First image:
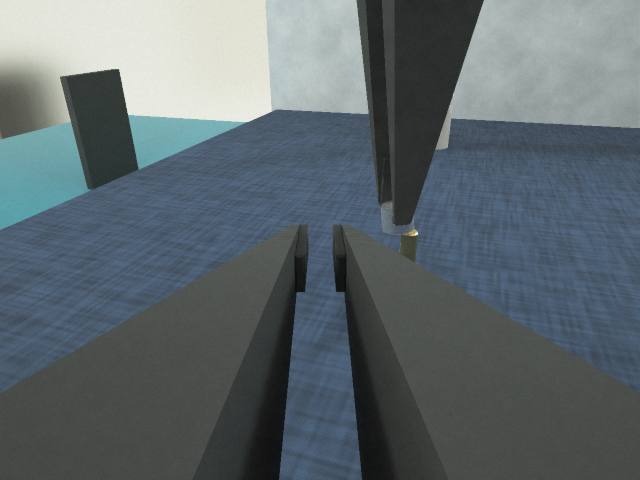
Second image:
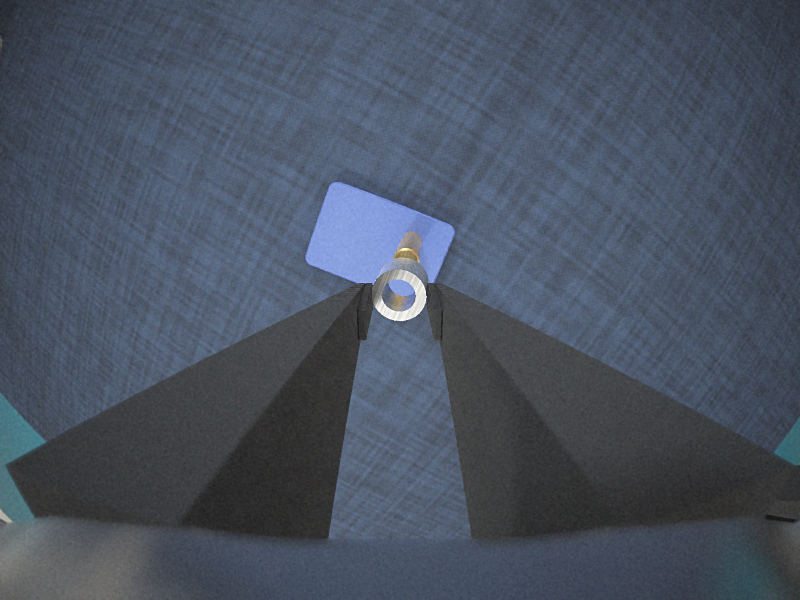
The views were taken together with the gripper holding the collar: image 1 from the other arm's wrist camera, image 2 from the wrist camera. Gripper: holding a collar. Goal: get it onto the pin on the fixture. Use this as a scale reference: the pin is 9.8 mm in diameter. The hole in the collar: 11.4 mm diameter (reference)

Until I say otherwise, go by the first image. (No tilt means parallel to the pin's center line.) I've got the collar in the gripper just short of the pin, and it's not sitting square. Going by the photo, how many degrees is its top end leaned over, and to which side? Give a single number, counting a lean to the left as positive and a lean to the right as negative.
6.5°
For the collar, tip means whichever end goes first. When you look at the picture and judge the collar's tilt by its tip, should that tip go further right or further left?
The tip should go further left.
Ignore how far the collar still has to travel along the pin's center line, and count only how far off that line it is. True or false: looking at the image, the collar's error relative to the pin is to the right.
False
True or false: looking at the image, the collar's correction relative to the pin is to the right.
True
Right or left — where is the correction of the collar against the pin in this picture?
Right
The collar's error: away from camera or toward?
Toward the camera.
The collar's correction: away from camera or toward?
Away from the camera.
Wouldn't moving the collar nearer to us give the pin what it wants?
No
